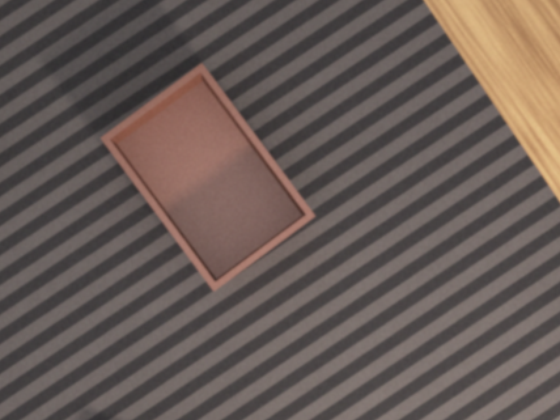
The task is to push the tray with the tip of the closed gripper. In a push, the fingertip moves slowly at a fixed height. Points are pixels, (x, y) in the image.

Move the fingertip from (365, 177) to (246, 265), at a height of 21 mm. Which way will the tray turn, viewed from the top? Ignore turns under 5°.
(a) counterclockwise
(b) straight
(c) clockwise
c
